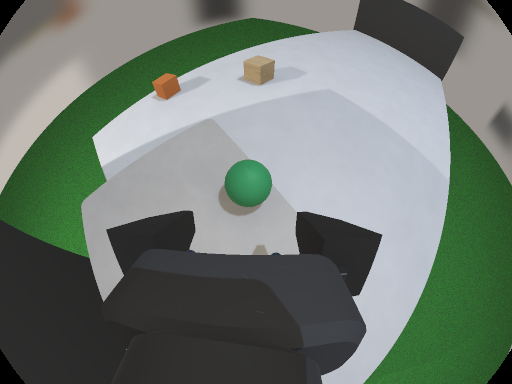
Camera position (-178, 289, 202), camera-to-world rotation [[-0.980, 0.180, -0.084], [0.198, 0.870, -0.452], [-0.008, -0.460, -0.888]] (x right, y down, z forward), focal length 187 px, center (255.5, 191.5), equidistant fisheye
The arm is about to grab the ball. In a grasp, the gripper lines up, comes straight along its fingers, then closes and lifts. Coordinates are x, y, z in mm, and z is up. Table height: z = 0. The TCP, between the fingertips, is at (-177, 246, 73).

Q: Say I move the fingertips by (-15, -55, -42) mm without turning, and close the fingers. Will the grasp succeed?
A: Yes
